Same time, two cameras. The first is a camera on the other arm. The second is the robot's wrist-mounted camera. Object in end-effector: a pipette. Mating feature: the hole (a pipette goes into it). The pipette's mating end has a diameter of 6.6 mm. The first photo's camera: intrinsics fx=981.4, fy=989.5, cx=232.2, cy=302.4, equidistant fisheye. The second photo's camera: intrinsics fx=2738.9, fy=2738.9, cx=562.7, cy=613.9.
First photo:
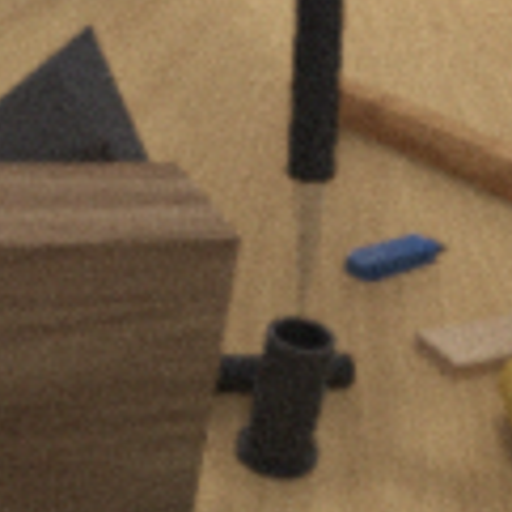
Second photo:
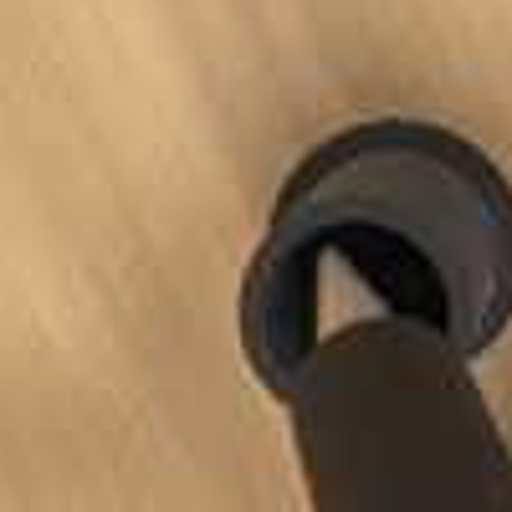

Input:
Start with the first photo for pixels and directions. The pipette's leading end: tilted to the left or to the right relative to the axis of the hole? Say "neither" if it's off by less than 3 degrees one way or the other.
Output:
Right

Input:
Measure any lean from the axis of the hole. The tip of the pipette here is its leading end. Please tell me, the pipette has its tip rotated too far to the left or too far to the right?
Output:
Too far to the right.

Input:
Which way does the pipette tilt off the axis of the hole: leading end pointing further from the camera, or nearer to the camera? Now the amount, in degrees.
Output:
Nearer, 11 degrees

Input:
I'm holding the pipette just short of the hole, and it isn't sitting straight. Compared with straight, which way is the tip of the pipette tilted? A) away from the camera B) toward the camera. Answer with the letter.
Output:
B

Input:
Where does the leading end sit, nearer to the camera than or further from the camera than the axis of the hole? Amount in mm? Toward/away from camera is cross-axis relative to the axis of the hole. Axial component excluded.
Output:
Nearer, 4.2 mm

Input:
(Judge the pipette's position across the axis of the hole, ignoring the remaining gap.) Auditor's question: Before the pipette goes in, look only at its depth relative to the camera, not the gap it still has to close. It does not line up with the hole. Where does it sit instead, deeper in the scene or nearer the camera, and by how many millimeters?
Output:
Nearer the camera, 4.2 mm

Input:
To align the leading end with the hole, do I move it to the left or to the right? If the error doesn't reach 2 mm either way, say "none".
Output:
none

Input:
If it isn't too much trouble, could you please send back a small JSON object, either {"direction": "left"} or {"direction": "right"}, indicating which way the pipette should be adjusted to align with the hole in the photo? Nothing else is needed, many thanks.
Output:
{"direction": "right"}

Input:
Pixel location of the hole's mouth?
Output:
(302,334)

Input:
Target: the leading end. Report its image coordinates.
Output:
(302,318)

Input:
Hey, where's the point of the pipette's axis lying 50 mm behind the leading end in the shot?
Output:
(317,56)

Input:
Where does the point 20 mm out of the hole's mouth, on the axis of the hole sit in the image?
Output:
(321,244)

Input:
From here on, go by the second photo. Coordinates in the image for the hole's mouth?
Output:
(357,315)

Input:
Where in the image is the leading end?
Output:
(330,260)

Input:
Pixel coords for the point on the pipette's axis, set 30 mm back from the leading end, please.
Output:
(388,420)

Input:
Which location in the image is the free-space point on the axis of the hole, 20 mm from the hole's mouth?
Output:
(319,373)

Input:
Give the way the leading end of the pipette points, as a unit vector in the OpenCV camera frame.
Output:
[-0.17, -0.38, 0.91]

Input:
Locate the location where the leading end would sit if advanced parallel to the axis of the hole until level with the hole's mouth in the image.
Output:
(340,247)

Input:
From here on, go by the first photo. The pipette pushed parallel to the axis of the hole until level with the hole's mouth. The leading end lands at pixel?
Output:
(296,344)

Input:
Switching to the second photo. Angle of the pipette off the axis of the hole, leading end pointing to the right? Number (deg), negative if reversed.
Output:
-11
